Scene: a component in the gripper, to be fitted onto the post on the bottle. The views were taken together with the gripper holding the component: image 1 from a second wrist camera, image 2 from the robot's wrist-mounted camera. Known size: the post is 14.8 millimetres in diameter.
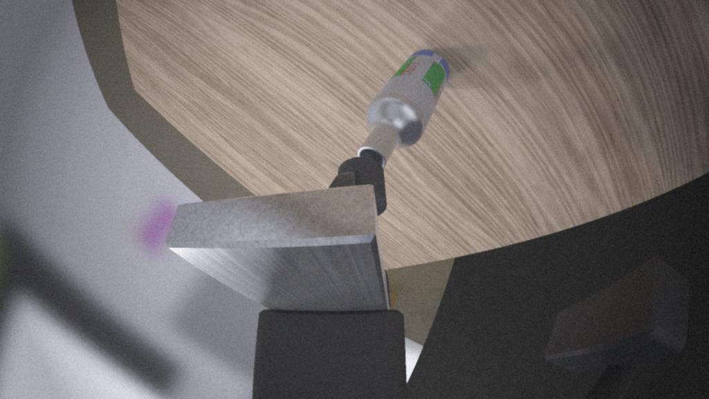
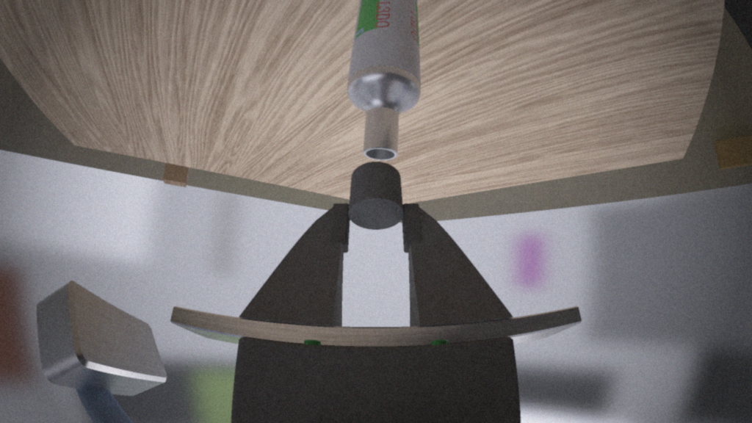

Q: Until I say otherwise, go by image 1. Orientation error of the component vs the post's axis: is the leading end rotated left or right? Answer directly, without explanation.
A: left

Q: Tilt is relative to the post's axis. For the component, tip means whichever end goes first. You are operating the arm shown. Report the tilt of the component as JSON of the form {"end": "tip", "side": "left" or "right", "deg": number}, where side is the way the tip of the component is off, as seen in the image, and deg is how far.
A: {"end": "tip", "side": "left", "deg": 24}

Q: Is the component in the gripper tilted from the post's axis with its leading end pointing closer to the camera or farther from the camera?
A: farther

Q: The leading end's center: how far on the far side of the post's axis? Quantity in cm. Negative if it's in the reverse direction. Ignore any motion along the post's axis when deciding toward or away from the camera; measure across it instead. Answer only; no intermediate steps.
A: -0.1

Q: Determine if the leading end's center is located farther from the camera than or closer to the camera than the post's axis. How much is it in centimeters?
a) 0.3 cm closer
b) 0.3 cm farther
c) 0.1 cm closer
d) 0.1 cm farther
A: c

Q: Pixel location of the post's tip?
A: [371, 158]

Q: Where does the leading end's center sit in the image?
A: [360, 172]

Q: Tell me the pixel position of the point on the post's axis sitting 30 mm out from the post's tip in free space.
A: [340, 206]

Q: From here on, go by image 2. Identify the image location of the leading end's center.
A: [376, 178]

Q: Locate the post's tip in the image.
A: [380, 154]

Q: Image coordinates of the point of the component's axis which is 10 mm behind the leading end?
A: [376, 197]

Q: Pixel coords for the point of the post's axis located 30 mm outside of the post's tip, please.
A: [376, 225]

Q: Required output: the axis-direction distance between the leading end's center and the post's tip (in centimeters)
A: 1.1

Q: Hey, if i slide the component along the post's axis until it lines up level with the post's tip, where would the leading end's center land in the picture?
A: [377, 154]

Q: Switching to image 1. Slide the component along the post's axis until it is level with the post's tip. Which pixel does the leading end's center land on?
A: [370, 156]

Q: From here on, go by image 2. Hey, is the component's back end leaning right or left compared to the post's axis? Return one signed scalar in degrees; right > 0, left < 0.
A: 3

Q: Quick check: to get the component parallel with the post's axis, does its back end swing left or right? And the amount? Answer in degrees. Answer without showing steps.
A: 3° left
